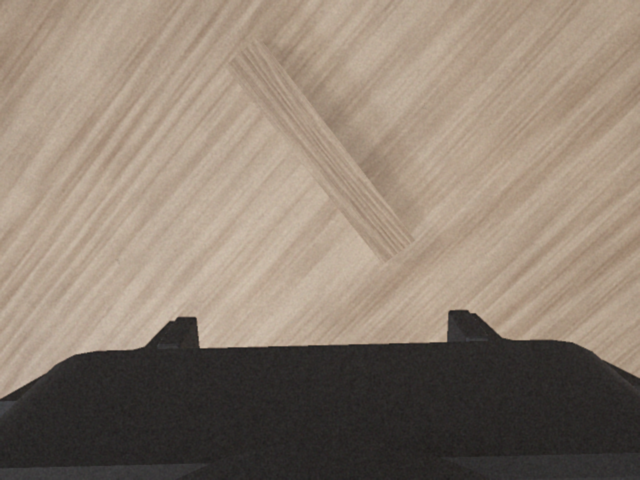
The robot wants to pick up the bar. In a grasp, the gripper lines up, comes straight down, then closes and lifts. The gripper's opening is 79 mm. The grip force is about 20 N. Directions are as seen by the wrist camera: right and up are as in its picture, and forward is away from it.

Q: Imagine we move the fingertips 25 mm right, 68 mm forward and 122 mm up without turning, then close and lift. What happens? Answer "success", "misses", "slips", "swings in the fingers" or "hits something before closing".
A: hits something before closing
